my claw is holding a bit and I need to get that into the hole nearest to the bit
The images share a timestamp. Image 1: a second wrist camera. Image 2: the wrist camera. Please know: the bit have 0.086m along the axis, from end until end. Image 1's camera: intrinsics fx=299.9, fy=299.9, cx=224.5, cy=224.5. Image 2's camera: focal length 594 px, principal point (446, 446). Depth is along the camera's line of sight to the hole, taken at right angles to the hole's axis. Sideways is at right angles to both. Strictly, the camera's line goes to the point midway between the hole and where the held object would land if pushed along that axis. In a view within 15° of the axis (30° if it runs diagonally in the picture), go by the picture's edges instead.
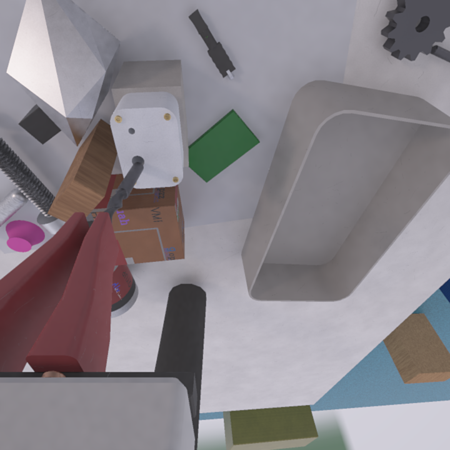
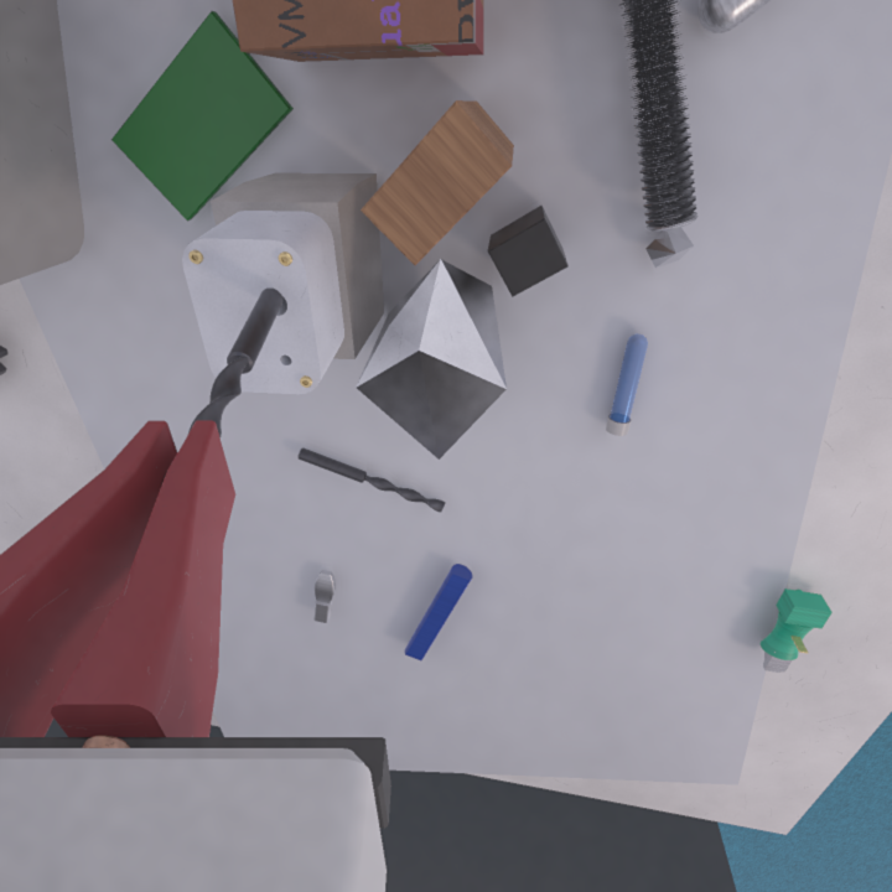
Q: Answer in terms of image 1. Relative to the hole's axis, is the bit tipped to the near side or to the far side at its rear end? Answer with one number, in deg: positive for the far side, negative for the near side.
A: -3
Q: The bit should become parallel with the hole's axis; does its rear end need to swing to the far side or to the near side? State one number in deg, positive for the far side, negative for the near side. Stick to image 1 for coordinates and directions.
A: 3
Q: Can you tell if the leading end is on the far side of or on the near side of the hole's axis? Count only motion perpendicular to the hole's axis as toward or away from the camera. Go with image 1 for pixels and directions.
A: Far side
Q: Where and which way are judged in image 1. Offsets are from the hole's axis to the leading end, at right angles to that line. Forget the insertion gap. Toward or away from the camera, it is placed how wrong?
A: Too far away from the camera
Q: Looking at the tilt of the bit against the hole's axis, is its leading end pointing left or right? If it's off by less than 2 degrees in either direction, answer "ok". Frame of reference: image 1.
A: Right
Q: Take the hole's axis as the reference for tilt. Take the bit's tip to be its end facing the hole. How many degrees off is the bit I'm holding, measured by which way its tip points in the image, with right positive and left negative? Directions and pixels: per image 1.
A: 7°
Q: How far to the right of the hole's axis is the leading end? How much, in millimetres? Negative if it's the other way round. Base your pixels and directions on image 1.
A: 1.1
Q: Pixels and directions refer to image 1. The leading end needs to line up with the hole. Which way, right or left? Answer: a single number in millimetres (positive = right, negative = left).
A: -1.1
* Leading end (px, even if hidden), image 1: (138, 166)
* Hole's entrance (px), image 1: (138, 161)
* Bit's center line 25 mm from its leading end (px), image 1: (128, 183)
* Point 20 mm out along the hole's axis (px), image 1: (134, 176)
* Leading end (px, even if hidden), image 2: (272, 297)
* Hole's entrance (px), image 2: (275, 304)
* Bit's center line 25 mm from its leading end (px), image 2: (252, 337)
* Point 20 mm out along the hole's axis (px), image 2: (252, 330)
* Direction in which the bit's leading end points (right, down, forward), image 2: [0.01, -0.65, 0.76]
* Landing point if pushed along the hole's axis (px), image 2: (274, 295)
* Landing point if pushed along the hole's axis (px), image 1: (138, 165)
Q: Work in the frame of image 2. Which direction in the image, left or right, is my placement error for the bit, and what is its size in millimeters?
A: Left, 2.0 mm
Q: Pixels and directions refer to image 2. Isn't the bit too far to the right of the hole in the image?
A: No
